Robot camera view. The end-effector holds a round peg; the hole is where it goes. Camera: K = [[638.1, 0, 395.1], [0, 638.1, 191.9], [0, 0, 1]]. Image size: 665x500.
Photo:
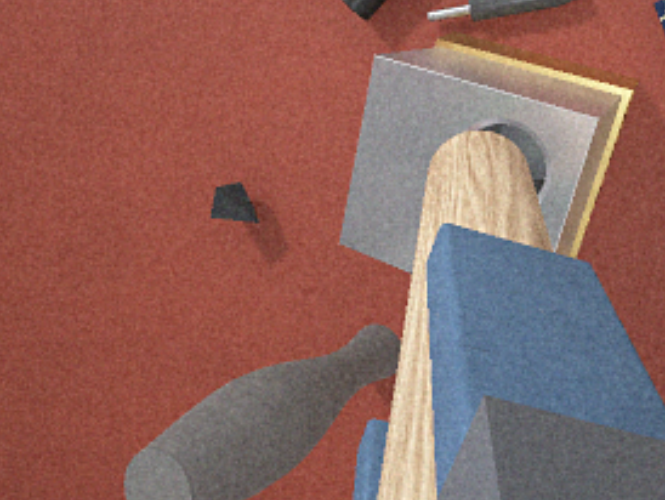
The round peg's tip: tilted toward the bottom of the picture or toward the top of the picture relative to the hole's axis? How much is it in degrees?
6° up
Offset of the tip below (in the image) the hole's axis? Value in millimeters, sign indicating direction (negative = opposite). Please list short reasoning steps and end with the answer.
Tip at [478, 179], hole at [499, 169]
Gap along the axis ≈ 26.8 mm
Pushed straight in, it lands at [507, 158]
Its miss has a component of 11.6 px toward the top of the picture
Scale that way ≈ 3.39 px/mm
Offset = 11.6 / 3.39 = 3.4 mm
=> -3.4
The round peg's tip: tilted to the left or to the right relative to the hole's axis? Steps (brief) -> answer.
Tip at [478, 179]
20 mm back along its center line: [480, 210]
If it were straight, that would be at [450, 199]
The difference has a component of 28.7 px to the right
At about 4.31 px/mm, that's 28.7 / 4.31 = 6.7 mm
Its tail end leans asin(6.7 / 20) = 20° that way, so its tip points to the left
=> Left
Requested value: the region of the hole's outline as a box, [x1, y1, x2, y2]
[457, 125, 544, 212]
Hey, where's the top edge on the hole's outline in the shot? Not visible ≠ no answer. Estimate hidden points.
[501, 125]
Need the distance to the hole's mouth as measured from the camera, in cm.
18.8 cm
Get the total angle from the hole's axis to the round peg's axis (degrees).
20
